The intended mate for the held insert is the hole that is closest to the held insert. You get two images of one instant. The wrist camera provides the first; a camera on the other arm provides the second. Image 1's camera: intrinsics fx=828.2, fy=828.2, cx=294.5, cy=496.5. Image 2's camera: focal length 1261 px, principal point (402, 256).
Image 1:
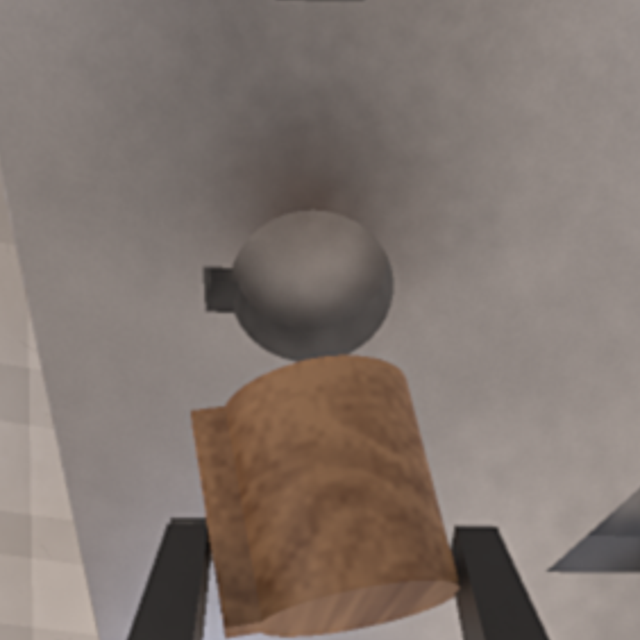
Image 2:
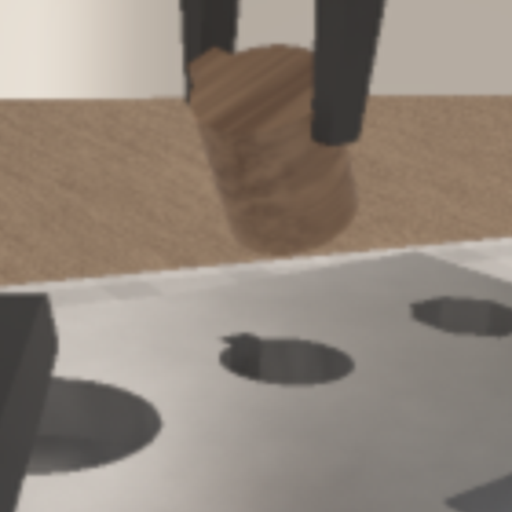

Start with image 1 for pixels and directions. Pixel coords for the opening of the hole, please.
(311, 291)
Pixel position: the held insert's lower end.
(315, 404)
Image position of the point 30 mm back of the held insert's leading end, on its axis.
(349, 565)
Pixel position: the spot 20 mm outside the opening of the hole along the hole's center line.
(313, 338)
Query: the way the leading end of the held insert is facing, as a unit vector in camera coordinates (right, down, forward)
[-0.18, -0.93, 0.33]
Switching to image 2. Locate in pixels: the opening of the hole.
(287, 360)
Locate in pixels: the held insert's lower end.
(293, 208)
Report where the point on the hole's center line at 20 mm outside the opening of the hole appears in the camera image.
(292, 287)
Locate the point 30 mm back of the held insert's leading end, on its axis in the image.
(268, 114)
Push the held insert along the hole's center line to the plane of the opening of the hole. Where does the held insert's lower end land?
(282, 361)
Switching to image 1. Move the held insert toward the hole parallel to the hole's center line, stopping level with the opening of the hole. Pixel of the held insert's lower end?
(311, 298)
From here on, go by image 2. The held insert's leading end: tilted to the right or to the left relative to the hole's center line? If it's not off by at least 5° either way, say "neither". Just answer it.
right
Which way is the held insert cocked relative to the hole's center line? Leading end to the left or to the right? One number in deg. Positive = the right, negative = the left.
14
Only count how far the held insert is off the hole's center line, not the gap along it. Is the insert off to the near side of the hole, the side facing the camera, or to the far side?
near
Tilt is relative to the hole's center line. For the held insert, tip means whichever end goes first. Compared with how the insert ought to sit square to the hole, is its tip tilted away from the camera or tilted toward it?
Away from the camera
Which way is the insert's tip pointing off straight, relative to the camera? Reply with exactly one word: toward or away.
away
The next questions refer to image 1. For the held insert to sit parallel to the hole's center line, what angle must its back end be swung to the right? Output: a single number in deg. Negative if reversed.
-9
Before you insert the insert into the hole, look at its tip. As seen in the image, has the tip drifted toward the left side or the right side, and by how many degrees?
The left side, 9 degrees
